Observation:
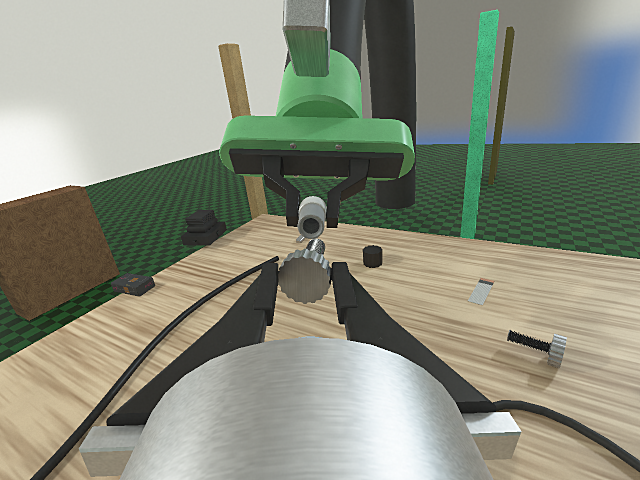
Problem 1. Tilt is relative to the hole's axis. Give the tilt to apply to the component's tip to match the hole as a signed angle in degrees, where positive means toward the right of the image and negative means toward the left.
-7°

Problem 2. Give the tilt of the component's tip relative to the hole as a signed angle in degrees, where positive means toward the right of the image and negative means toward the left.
+7°

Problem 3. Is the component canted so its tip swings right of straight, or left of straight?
Right

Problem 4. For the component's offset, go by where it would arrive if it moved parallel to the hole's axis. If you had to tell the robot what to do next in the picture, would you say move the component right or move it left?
I'd say move it left.
